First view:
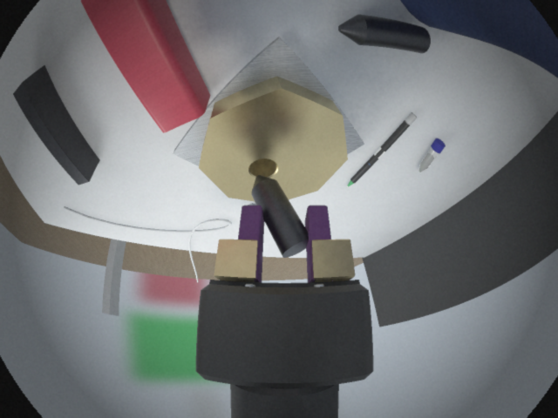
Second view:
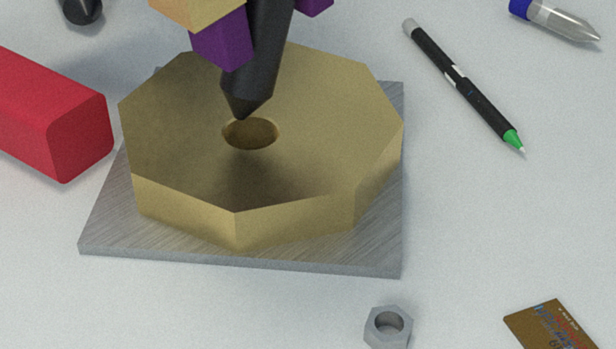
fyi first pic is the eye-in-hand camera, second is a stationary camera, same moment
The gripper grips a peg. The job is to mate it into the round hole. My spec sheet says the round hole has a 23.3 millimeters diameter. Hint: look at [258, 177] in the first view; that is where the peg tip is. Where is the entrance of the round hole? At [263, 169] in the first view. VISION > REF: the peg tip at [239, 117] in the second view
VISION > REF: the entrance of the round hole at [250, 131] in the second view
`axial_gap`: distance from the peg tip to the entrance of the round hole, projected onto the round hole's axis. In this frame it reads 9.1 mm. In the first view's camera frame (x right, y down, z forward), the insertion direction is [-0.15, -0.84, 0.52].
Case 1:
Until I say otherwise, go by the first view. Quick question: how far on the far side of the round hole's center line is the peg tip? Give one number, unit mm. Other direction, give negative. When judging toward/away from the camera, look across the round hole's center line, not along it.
-1.1

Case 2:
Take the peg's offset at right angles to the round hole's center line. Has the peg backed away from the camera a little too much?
No

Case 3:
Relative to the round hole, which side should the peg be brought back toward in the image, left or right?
Right

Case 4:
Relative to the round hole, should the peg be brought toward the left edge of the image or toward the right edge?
It should be brought toward the right edge.

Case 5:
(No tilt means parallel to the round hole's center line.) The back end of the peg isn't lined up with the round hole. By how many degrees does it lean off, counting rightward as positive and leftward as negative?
+18°
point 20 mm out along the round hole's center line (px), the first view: [265, 188]
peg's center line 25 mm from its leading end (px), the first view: [271, 200]
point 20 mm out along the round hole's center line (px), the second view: [248, 92]
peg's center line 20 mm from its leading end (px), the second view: [249, 73]
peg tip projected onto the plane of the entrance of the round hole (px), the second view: [240, 134]
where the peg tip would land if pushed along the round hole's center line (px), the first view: [257, 169]

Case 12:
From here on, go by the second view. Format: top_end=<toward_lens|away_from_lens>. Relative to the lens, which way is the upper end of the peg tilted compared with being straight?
top_end=away_from_lens

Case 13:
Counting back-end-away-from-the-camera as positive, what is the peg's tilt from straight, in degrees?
11 degrees
